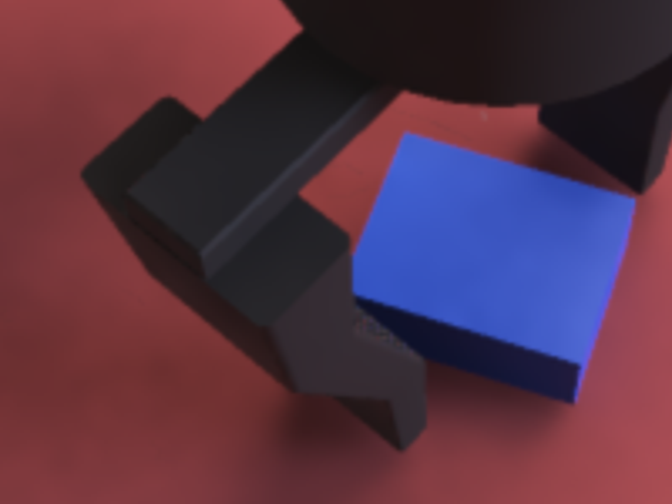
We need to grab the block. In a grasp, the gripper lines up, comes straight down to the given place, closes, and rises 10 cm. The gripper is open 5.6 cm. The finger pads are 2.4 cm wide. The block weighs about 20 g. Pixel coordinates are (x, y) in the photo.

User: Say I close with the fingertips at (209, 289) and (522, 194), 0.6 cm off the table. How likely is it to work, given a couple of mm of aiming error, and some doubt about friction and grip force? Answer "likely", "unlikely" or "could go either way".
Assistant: unlikely
